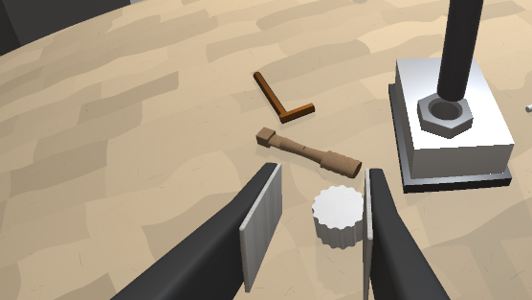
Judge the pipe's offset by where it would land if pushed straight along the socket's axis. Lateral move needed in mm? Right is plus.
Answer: -1.5 mm

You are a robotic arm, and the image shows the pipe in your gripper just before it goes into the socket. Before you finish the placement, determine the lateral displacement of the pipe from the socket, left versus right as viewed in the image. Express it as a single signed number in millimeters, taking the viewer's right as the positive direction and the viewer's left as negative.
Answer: +1.5 mm

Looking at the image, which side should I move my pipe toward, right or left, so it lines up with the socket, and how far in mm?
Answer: Left, 1.5 mm

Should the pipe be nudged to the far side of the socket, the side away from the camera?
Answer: No

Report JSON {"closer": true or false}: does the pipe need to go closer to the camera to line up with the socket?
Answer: {"closer": true}
